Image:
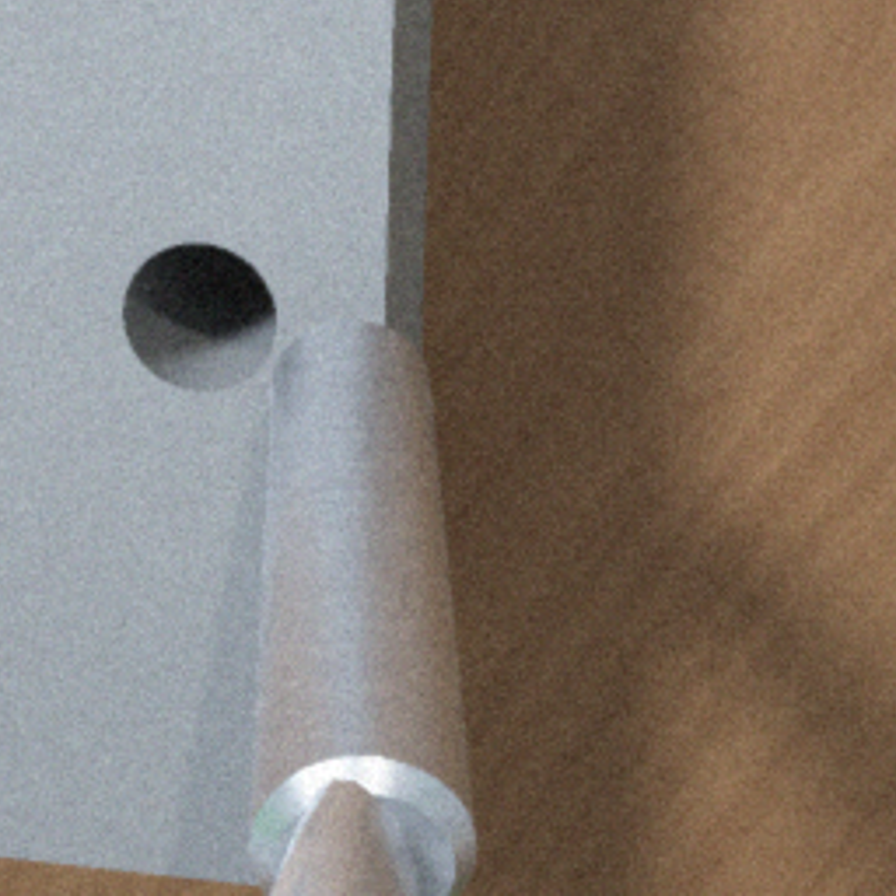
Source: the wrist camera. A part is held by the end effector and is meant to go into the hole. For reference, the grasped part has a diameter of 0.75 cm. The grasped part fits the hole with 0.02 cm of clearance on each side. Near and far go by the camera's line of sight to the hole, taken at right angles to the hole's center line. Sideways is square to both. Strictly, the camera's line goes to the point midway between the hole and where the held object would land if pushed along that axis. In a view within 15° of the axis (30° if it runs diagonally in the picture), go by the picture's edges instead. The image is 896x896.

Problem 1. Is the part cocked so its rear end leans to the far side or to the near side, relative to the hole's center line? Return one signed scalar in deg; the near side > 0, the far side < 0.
-5
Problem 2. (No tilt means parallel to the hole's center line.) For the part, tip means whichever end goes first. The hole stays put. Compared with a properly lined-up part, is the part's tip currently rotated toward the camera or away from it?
The tip is rotated 5° toward the camera.
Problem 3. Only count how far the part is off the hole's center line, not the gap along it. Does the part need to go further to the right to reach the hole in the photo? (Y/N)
N
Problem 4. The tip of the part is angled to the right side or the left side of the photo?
It is angled to the left side.
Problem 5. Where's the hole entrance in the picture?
(199, 317)
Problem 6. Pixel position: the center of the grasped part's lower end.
(350, 381)
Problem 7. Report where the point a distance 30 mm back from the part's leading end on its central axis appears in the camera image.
(363, 877)
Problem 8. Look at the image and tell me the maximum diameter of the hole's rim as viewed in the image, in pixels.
157 px
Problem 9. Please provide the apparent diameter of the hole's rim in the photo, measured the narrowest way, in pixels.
145 px
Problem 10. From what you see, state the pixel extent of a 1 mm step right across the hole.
19.8
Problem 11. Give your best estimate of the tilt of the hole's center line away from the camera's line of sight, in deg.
24 deg
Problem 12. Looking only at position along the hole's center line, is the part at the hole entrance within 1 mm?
No
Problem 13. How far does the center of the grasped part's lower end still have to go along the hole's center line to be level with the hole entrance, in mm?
4.1 mm
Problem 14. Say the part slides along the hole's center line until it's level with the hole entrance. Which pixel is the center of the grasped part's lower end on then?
(360, 348)
